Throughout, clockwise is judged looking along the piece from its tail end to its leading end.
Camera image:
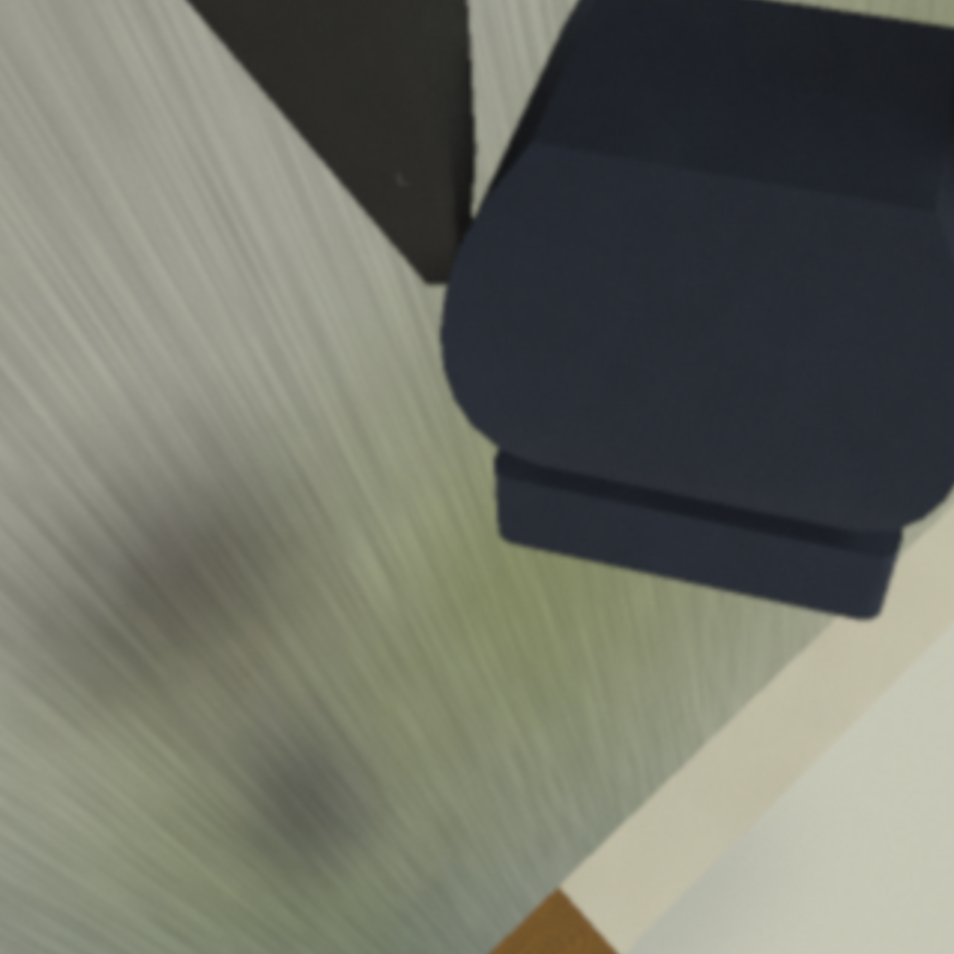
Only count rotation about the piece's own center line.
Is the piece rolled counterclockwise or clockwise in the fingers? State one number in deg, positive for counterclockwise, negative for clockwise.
-14.5
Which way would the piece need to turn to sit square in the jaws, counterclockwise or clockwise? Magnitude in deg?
Counterclockwise, 14.5°
